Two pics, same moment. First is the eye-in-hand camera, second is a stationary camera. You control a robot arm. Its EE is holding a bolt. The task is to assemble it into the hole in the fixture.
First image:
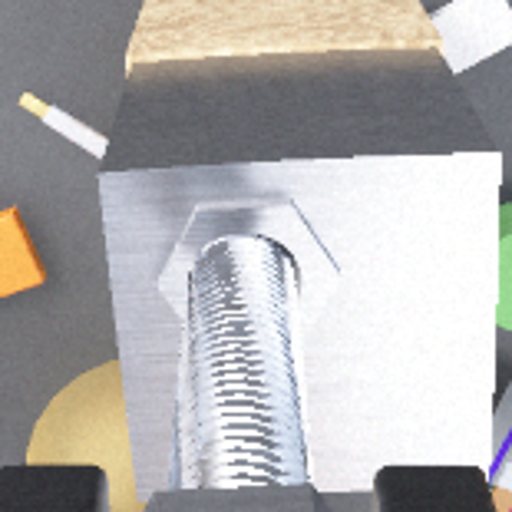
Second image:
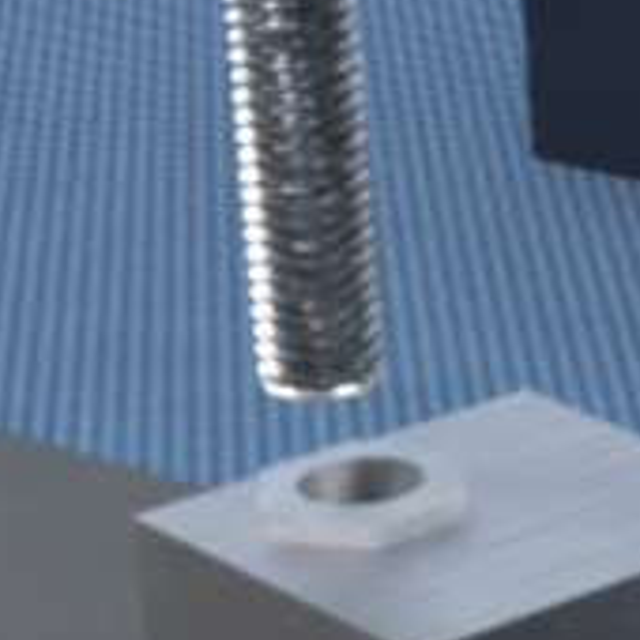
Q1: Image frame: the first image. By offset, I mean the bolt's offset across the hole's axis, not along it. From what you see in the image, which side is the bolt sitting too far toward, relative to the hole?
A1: The left
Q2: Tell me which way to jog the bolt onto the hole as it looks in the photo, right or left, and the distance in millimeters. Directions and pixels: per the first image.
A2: Right, 1.3 millimeters
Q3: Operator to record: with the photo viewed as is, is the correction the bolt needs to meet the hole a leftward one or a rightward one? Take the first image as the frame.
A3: Rightward
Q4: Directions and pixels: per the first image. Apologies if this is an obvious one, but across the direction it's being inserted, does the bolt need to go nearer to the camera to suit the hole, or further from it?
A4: further
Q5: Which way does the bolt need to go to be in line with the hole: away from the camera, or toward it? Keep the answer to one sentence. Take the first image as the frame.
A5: It needs to go away from the camera.
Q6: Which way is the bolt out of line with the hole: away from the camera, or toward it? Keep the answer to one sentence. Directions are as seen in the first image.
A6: It is out of line toward the camera.
